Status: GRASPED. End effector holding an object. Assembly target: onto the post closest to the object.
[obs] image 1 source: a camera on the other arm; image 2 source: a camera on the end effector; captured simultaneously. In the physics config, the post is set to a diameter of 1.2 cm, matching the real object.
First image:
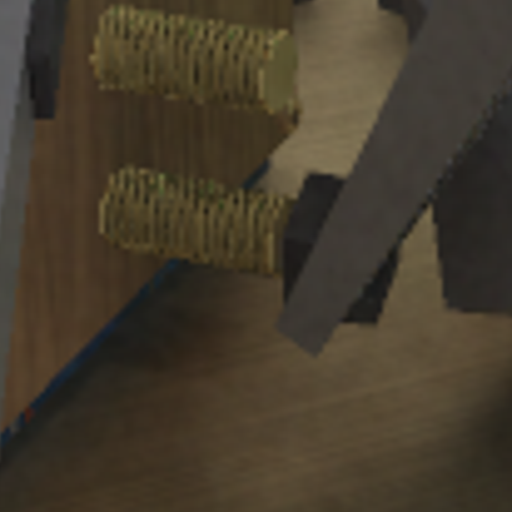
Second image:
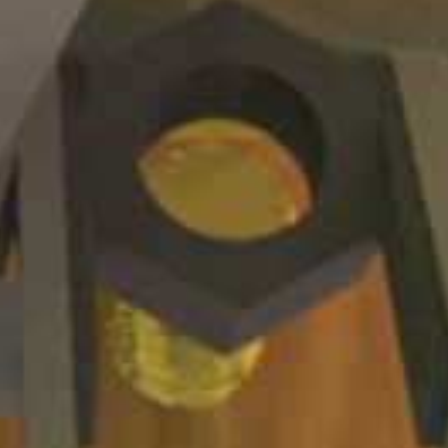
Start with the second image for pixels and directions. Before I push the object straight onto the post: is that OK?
Yes. It's lined up and straight, so slide it straight on.
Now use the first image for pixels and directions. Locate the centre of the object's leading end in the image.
x=308, y=241
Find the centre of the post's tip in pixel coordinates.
x=286, y=237
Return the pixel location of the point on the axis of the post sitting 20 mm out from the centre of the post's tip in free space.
x=418, y=262
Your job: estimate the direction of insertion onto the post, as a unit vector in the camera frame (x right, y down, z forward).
[-0.91, -0.09, 0.40]
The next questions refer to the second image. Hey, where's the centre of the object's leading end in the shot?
x=219, y=203
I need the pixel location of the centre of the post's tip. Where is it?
x=213, y=220
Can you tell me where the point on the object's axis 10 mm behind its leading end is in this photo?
x=232, y=150
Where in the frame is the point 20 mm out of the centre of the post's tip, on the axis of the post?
x=239, y=111
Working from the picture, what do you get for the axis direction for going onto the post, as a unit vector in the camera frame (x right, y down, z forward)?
[0.00, 0.42, 0.91]
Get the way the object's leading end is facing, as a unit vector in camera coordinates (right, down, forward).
[0.00, 0.42, 0.91]
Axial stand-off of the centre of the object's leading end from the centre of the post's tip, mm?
3.5 mm
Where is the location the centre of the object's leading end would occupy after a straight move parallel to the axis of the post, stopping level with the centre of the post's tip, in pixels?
x=215, y=221
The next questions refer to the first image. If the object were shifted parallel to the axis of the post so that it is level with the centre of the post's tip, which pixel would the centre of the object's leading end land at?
x=286, y=237
